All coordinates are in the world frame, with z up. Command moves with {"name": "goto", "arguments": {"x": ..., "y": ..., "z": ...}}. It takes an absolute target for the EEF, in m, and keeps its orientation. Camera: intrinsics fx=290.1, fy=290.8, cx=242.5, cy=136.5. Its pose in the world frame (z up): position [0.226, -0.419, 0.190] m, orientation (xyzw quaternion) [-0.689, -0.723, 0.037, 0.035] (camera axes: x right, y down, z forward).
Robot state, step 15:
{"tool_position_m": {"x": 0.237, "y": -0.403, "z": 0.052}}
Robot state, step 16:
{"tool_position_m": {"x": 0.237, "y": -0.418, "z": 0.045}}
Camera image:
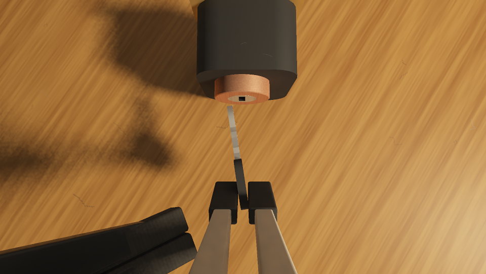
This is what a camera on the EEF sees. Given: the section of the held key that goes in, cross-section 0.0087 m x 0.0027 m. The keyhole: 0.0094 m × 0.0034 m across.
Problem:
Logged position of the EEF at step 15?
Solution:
{"x": 0.237, "y": -0.403, "z": 0.052}
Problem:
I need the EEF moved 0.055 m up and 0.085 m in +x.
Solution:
{"name": "goto", "arguments": {"x": 0.322, "y": -0.418, "z": 0.100}}
